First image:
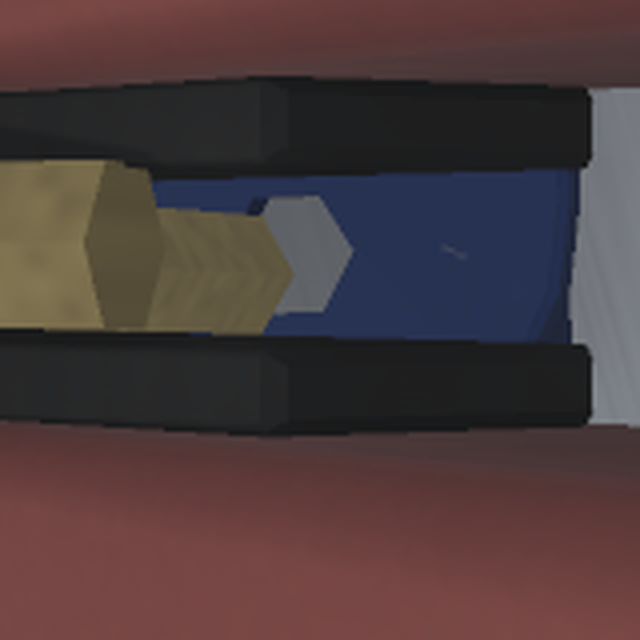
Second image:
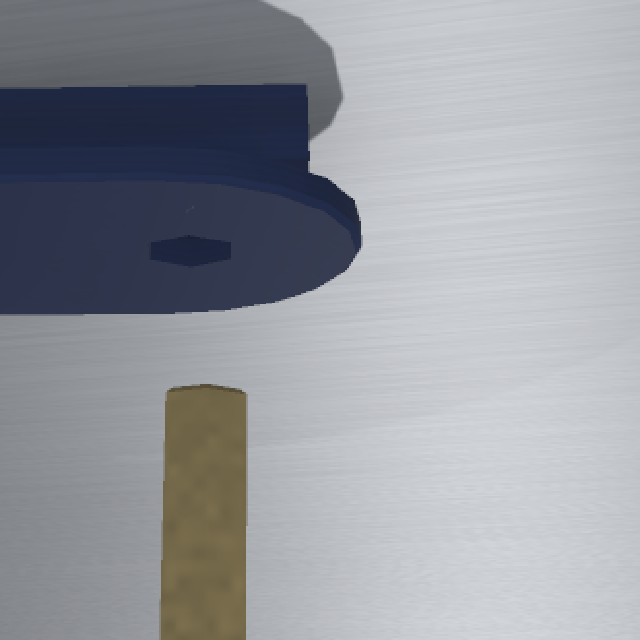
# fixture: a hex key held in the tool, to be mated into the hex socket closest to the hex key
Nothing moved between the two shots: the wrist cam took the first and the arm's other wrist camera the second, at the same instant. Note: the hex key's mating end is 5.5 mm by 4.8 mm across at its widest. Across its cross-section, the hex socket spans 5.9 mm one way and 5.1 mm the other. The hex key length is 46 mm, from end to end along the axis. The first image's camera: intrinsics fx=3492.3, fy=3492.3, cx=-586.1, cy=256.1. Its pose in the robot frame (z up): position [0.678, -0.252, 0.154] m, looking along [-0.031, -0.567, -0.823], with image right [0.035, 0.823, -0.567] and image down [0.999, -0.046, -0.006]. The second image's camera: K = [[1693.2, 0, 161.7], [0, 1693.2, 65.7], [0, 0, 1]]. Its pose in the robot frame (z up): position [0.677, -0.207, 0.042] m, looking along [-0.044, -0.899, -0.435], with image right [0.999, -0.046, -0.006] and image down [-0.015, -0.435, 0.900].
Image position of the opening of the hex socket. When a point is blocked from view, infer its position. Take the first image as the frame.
[287, 254]

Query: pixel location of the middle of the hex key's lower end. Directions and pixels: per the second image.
[205, 393]

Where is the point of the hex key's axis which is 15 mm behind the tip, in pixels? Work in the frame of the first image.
[73, 266]

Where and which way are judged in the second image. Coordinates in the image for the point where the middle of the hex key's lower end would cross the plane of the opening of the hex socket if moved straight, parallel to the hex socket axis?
[205, 244]

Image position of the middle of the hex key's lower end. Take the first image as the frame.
[233, 275]

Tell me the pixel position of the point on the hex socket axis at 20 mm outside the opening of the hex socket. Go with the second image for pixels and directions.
[190, 582]

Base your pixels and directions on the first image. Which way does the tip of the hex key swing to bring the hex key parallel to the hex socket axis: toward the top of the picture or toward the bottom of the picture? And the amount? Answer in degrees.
1° up

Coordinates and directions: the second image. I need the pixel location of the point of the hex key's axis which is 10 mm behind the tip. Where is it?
[203, 567]

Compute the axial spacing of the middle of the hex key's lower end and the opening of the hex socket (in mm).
9.3

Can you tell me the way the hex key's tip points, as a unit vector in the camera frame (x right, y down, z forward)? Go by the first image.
[0.59, 0.03, 0.81]

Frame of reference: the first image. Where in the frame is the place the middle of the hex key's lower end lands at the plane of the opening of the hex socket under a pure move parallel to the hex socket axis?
[313, 275]

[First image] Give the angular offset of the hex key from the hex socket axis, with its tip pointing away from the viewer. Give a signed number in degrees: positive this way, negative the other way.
-2

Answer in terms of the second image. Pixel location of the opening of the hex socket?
[190, 251]

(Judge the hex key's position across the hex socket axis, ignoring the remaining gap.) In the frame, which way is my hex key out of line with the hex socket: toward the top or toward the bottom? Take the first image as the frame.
bottom

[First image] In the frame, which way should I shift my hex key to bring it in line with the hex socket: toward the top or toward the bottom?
top

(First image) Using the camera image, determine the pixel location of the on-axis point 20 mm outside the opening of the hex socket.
[101, 251]

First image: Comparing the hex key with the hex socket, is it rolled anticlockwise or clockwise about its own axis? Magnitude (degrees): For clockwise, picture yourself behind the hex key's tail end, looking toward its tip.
3° clockwise

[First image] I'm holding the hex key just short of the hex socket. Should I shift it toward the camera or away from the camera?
I should shift it away from the camera.
